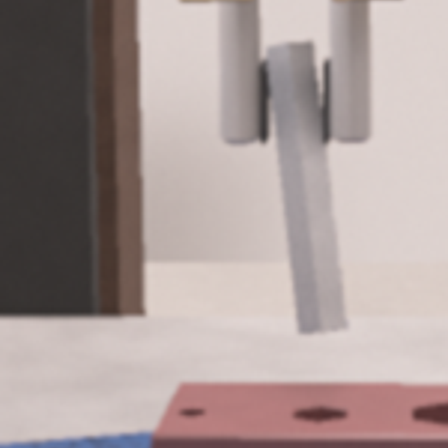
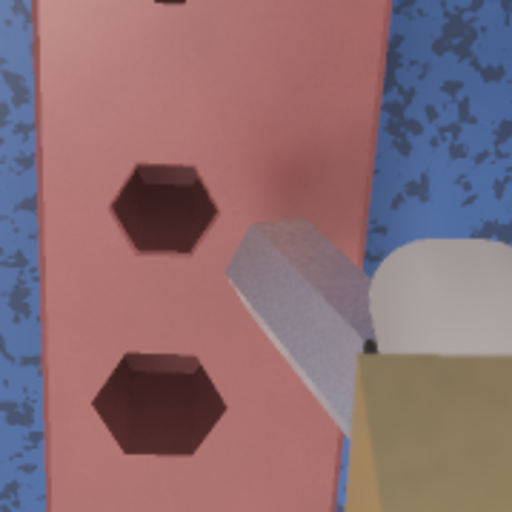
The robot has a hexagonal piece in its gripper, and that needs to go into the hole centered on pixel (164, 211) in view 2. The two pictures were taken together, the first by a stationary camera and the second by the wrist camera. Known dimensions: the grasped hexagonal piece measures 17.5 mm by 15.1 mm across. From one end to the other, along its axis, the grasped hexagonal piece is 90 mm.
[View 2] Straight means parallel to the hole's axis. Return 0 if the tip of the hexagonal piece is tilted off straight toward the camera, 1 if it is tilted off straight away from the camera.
1

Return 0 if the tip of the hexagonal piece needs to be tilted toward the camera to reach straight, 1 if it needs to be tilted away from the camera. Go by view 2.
0

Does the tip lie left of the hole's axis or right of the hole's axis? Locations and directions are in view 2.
right

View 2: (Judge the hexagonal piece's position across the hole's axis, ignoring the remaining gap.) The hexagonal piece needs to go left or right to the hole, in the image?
Left

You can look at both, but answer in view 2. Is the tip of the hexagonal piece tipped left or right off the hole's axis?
left

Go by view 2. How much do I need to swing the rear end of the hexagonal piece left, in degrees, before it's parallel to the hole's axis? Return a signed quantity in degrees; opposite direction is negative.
14.7

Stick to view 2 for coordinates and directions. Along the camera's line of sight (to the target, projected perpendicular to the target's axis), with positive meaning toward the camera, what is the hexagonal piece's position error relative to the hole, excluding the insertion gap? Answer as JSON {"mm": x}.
{"mm": -1.0}

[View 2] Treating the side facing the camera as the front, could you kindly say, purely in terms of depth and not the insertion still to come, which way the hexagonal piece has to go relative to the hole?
Toward the front
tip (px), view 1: (323, 332)
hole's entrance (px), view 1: (320, 413)
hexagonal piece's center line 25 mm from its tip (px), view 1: (313, 251)
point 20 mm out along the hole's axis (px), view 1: (319, 347)
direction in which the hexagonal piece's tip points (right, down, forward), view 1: [0.12, 0.98, -0.16]
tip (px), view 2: (277, 267)
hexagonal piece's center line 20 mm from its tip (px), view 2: (319, 311)
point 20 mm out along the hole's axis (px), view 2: (160, 262)
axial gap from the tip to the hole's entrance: 20.2 mm
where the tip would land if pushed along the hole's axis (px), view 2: (272, 215)
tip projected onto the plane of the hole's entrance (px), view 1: (324, 396)

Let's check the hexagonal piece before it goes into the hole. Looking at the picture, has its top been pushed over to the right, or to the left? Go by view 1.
Left
